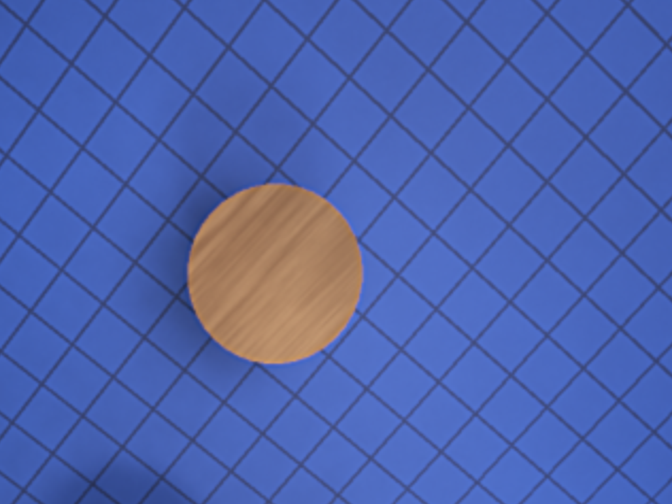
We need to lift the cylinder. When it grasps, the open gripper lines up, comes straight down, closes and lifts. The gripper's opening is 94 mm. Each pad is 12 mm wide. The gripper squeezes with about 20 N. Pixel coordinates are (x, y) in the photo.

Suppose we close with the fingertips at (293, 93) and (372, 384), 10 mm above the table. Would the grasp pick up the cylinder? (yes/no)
no
